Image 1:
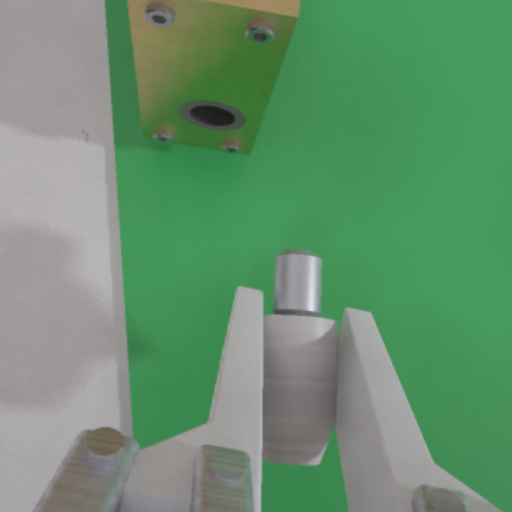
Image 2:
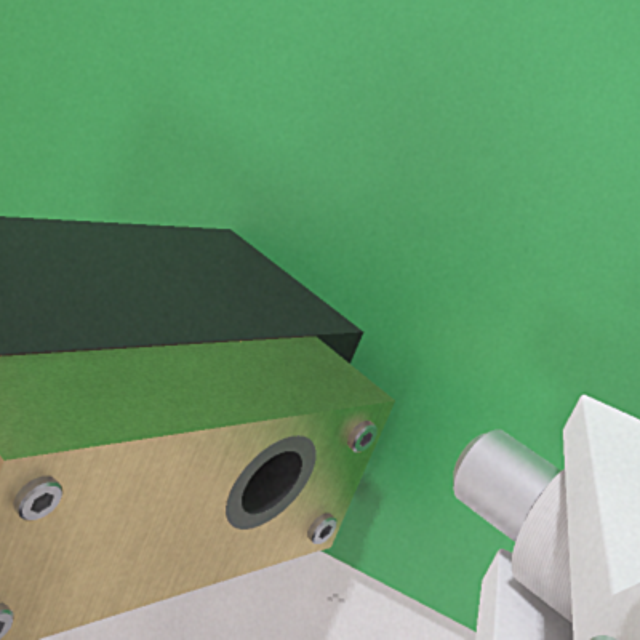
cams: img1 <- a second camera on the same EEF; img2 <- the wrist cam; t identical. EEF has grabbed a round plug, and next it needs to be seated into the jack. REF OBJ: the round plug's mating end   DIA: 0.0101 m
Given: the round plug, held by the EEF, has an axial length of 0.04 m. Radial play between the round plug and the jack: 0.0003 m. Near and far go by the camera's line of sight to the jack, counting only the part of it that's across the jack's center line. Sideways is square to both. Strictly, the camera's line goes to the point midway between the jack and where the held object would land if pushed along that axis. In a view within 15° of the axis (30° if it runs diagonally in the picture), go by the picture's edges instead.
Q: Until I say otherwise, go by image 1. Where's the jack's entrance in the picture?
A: (212, 116)
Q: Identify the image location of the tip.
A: (298, 252)
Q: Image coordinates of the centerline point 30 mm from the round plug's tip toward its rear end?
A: (292, 405)
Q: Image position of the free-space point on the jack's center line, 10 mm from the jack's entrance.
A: (205, 156)
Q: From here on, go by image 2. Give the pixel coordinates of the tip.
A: (472, 458)
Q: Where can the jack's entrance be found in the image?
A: (272, 482)
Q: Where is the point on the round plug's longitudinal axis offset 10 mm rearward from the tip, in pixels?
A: (531, 500)
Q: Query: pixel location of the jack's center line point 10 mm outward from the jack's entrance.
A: (315, 523)
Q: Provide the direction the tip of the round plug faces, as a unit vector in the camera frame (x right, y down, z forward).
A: [-0.77, -0.37, 0.52]
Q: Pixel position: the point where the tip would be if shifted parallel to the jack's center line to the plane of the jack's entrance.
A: (332, 345)
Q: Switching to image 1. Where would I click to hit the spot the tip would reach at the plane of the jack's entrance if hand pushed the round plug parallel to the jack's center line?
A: (309, 132)
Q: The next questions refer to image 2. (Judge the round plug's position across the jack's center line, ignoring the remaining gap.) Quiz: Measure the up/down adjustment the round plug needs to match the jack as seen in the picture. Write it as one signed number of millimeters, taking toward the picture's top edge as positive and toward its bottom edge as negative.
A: -20 mm
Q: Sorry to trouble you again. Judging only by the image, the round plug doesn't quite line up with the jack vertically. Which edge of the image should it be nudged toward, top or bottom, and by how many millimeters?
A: Bottom, 20 mm
